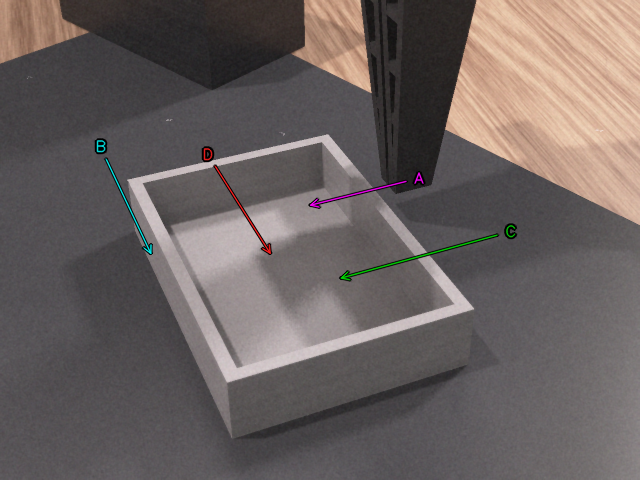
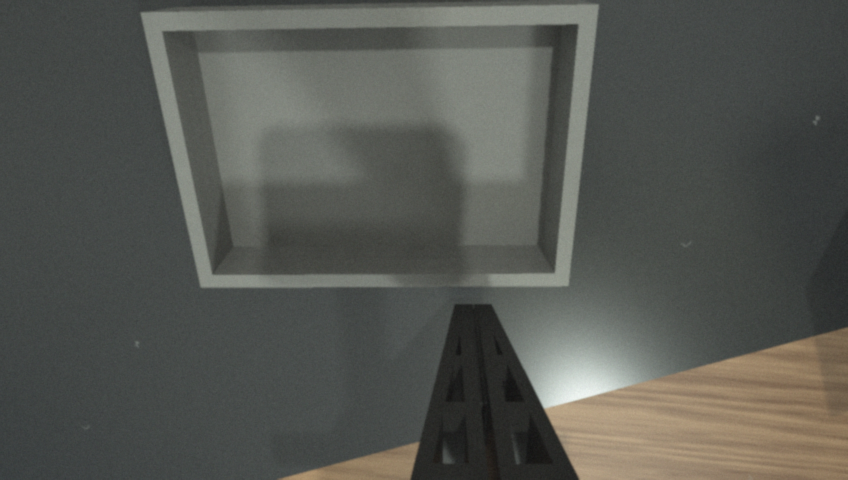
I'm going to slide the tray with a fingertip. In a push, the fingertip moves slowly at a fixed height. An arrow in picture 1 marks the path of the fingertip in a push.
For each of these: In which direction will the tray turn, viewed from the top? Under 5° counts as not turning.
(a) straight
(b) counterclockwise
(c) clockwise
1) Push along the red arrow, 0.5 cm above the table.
a
